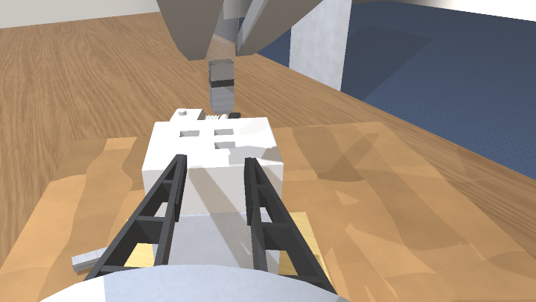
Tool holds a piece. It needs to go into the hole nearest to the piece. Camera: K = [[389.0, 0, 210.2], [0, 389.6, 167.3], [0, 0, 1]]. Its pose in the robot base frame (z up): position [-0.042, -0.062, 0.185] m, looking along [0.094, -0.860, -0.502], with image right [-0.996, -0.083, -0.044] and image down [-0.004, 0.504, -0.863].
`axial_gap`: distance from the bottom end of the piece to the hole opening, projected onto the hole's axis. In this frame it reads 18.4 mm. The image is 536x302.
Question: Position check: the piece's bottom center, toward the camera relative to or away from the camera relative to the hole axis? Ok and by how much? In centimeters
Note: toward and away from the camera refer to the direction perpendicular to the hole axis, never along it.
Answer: 0.29 cm toward

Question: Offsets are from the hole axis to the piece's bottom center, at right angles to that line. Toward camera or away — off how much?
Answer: 2.9 mm toward the camera.

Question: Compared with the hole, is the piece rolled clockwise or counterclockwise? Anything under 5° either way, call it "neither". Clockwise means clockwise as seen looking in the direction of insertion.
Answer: Counterclockwise

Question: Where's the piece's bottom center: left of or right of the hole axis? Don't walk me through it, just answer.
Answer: Left

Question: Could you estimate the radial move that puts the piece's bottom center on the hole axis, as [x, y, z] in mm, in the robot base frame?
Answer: [-0.7, -3.0, 0.0]

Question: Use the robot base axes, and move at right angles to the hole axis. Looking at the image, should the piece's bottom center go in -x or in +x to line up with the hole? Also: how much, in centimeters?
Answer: 0.07 cm -x

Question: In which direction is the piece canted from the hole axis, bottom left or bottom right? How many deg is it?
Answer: 0°

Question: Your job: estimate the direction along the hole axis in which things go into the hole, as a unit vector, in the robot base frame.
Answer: [0.00, 0.00, -1.00]

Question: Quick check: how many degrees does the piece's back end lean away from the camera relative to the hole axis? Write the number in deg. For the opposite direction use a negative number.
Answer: 0

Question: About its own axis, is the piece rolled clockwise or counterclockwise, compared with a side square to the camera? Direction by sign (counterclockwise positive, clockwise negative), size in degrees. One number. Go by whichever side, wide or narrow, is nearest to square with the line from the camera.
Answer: +11
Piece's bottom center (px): (222, 112)
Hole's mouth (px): (225, 145)
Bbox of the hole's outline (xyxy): [214, 141, 235, 149]
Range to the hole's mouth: 18.9 cm
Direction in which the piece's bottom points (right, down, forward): [0.04, 0.86, 0.50]
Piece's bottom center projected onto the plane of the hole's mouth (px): (223, 148)
